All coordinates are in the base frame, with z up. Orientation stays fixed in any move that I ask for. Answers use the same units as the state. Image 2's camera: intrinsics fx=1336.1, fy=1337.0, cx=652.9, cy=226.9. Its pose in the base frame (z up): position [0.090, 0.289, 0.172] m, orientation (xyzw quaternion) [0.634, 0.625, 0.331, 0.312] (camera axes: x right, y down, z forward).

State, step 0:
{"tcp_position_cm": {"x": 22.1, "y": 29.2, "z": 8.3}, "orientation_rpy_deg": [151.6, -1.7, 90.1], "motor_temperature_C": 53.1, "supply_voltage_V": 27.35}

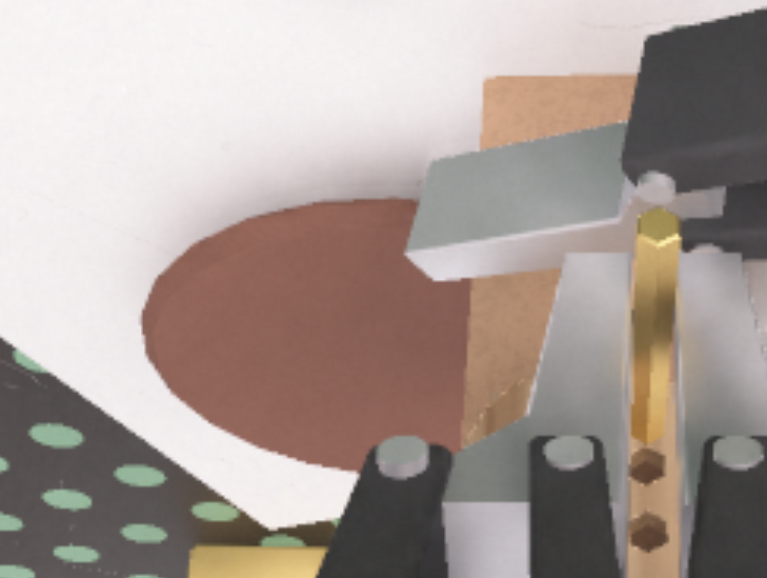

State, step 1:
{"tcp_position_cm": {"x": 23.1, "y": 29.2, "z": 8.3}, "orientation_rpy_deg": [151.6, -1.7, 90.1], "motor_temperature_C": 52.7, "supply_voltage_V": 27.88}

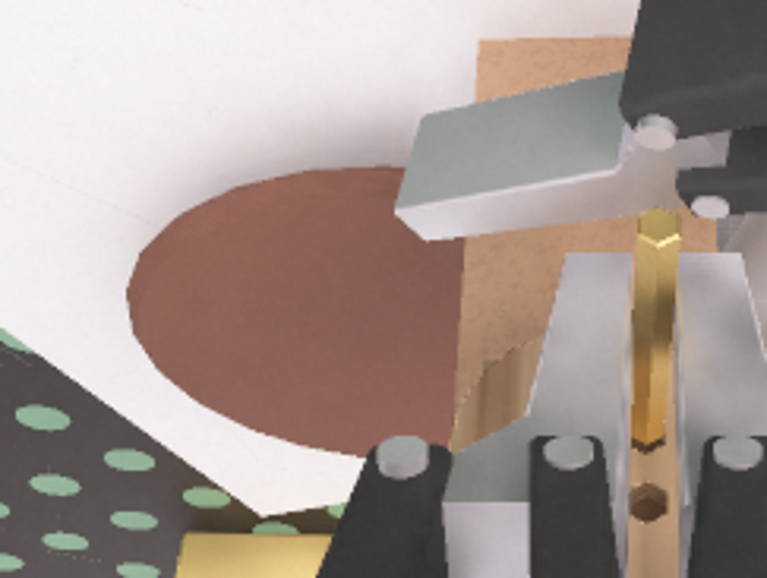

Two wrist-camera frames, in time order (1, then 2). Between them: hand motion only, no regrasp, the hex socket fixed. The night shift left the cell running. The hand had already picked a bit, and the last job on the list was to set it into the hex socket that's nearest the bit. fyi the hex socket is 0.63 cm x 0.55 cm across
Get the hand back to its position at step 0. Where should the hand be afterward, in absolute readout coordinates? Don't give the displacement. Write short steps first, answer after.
Now at {"x": 23.1, "y": 29.2, "z": 8.3}
Move by {"x": -1.0, "y": 0.0, "z": 0.0}
x: 23.1 - 1.0 = 22.1
y: 29.2 + 0.0 = 29.2
z: 8.3 + 0.0 = 8.3
Final answer: {"x": 22.1, "y": 29.2, "z": 8.3}
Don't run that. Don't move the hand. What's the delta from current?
{"x": 0.0, "y": 0.0, "z": 0.0}
